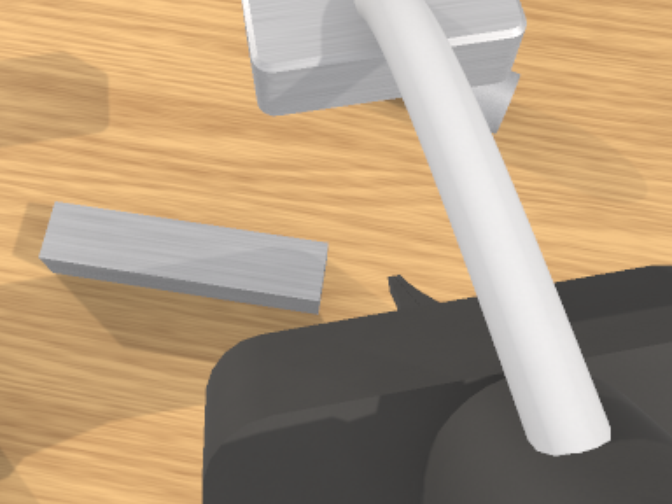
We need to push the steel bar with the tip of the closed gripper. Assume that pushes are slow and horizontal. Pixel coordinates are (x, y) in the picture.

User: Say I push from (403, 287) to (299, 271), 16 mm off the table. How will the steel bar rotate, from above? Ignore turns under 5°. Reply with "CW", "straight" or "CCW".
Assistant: straight
